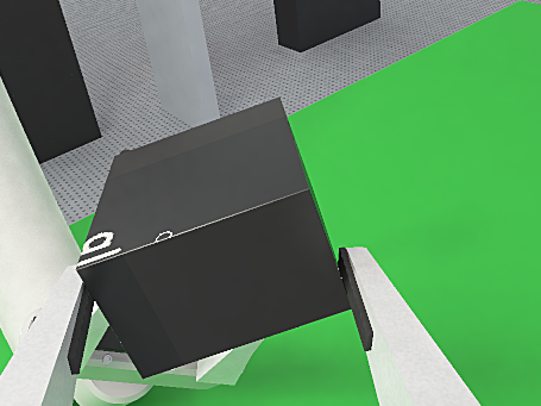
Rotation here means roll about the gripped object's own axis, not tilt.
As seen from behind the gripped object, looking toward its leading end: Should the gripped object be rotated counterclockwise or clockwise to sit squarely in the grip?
clockwise

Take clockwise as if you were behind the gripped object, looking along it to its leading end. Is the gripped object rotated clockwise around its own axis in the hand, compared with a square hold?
no

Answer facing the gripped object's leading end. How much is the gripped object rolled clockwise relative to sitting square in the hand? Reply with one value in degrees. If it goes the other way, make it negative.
19

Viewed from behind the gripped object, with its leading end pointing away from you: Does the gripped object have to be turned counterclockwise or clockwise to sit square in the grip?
clockwise
